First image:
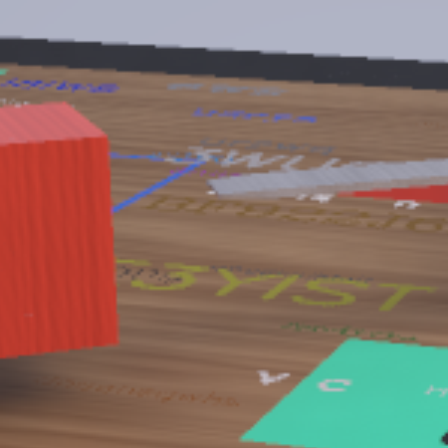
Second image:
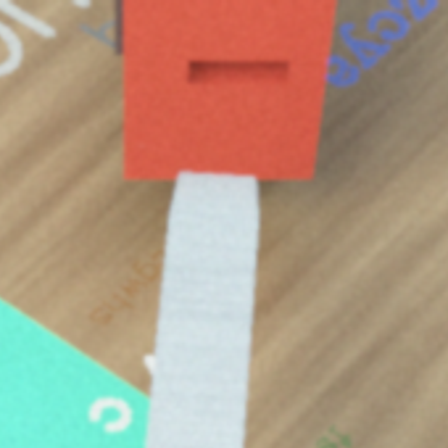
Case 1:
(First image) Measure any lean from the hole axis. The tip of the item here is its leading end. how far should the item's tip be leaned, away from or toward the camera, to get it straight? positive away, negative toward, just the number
-5.0°
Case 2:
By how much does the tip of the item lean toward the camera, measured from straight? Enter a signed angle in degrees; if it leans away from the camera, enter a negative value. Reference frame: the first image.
-5.0°
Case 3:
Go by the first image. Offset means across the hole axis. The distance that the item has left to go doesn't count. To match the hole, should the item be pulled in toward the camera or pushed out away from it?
Pushed out
